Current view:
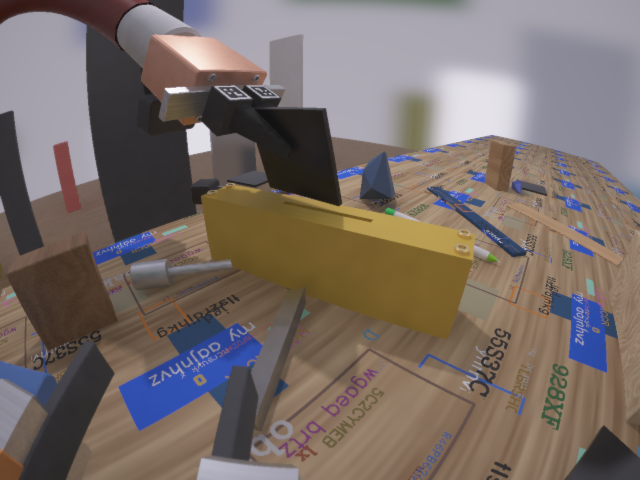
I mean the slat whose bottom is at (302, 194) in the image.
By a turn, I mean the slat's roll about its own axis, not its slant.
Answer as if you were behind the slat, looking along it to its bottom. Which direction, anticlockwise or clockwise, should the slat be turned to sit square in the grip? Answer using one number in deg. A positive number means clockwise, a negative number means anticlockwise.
-7.1
